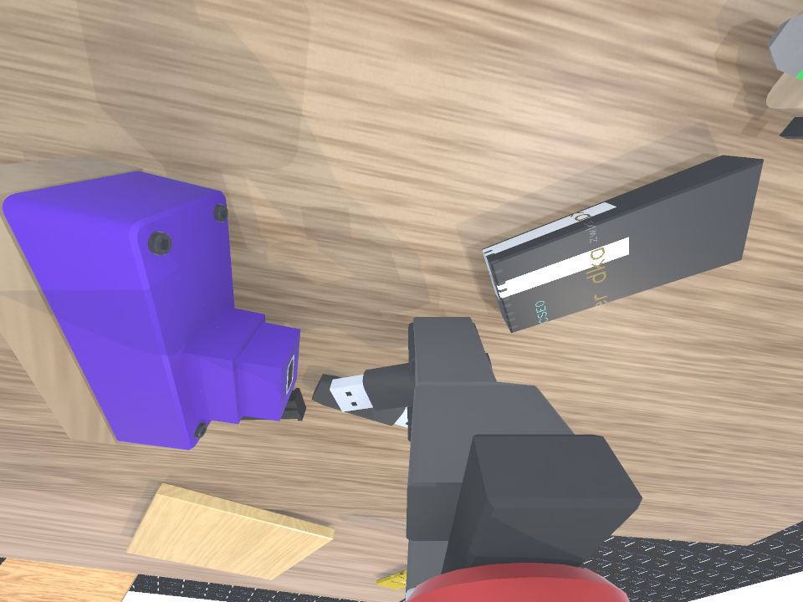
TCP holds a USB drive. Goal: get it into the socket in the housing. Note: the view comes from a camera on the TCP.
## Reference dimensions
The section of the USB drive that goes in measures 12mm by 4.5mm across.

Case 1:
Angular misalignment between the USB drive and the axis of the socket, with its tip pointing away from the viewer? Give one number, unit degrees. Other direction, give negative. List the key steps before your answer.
If it were straight, the USB drive would be seen about 89° from end-on
It's seen about 66° from end-on
Its back end leans 89 - 66 = 23° toward the viewer, so its tip points away from the viewer
Answer: +23
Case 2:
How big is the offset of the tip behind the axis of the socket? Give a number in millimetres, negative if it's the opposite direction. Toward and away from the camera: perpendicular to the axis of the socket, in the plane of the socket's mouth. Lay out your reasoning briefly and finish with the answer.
Tip at (337, 395), socket at (290, 374)
Gap along the axis ≈ 17.7 mm
Pushed straight in, it lands at (284, 387)
Its miss has a component of 2.0 px toward the viewer
Scale that way ≈ 0.55 px/mm
Offset = 2.0 / 0.55 = 3.6 mm
Answer: -3.6
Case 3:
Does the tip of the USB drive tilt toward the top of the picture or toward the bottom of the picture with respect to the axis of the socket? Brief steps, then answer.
Tip at (337, 395)
20 mm back along its center line: (393, 387)
If it were straight, that would be at (393, 405)
The difference has a component of 17.2 px toward the top of the picture
At about 3.07 px/mm, that's 17.2 / 3.07 = 5.6 mm
Its back end leans asin(5.6 / 20) = 16° that way, so its tip points toward the bottom of the picture
Answer: down
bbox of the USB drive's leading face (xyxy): [328, 379, 344, 412]
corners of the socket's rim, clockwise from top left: (293, 356), (291, 381), (287, 392), (288, 367)
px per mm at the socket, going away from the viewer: 0.5
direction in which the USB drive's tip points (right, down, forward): [-0.97, 0.19, 0.15]
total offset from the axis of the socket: 5.7 mm
